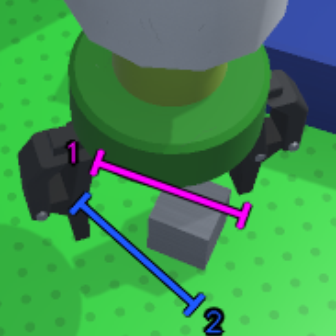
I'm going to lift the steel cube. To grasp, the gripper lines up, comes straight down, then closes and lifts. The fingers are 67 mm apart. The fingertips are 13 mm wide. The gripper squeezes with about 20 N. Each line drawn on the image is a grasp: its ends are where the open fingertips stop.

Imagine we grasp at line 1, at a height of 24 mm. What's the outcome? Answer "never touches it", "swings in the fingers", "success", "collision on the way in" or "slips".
success
